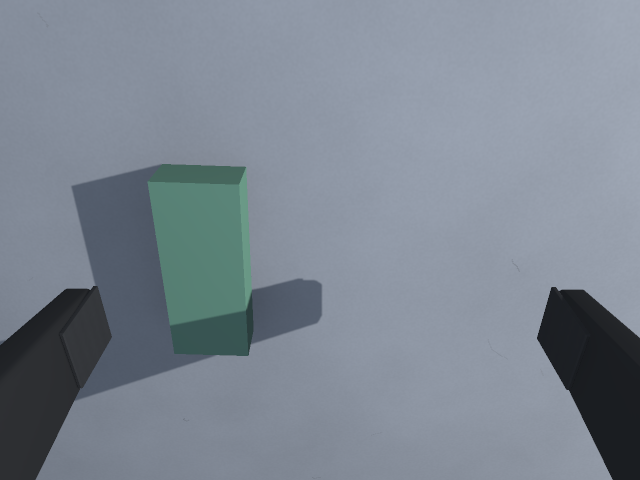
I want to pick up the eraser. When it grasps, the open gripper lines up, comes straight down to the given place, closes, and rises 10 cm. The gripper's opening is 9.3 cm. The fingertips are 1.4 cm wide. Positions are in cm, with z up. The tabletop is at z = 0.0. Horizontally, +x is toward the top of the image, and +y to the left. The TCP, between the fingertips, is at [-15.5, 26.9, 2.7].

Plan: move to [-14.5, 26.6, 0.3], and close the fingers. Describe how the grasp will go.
It's held firmly, and lifts cleanly.
